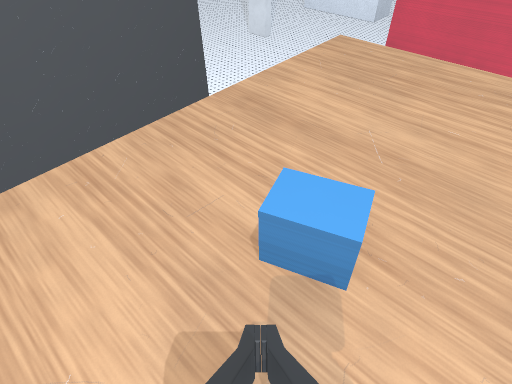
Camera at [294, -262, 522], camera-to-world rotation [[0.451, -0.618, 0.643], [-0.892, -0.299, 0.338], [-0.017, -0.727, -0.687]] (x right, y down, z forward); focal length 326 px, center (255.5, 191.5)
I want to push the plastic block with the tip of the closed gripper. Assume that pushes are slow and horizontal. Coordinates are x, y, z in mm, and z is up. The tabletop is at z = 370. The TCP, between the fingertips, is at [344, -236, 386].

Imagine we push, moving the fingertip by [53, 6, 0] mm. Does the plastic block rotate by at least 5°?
Yes
